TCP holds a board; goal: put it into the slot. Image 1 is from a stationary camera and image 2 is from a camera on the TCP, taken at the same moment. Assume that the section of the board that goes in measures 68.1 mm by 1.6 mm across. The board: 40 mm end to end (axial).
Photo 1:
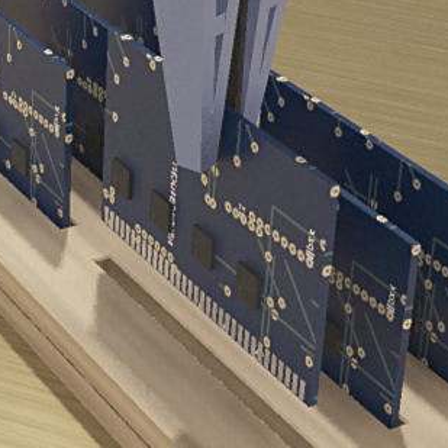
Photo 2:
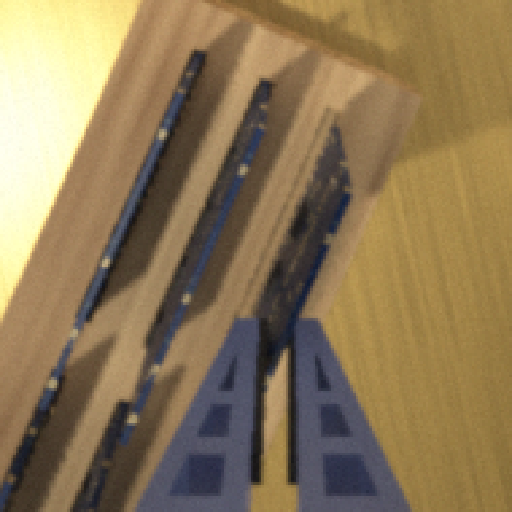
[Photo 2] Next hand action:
It's lined up and straight, so slide it straight in.
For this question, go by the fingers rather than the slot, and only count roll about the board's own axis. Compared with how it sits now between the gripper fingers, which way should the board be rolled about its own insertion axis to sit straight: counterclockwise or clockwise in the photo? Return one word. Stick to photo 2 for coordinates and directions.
counterclockwise
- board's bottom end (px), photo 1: (199, 305)
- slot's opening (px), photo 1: (198, 347)
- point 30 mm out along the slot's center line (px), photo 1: (207, 197)
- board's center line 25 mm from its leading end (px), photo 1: (207, 178)
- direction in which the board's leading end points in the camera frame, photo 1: [-0.06, 0.91, 0.41]
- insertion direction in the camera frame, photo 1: [-0.05, 0.91, 0.41]
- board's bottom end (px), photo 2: (275, 262)
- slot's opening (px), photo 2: (275, 244)
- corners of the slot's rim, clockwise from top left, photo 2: (327, 107), (340, 113), (223, 381), (209, 375)
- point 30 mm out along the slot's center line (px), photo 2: (273, 311)
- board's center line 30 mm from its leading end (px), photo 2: (273, 336)
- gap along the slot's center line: 9 mm
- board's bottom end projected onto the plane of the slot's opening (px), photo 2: (276, 244)
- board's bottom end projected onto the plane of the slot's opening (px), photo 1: (196, 347)
